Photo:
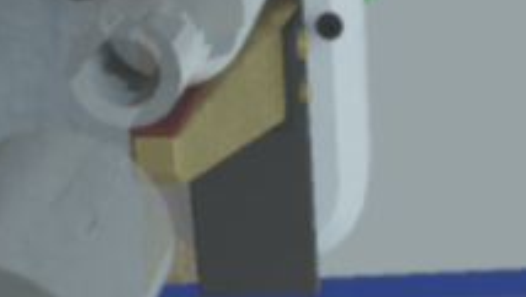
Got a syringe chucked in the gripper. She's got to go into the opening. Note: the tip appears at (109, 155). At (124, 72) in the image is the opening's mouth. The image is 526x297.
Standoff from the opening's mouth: 26.2 mm
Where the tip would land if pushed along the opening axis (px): (154, 89)
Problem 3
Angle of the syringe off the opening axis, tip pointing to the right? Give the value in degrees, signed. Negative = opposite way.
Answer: 4.2
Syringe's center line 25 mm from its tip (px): (38, 274)
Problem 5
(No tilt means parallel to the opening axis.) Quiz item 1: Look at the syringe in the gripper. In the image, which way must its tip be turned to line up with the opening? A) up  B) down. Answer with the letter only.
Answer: B
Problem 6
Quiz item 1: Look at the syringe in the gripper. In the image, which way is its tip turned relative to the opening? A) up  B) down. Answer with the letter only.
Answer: A
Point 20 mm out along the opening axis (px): (88, 120)
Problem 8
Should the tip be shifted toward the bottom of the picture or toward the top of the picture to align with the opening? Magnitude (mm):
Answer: Up, 1.9 mm
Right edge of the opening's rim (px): (160, 72)
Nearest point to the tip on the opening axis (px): (75, 137)
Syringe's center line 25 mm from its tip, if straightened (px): (54, 239)
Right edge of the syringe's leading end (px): (126, 155)
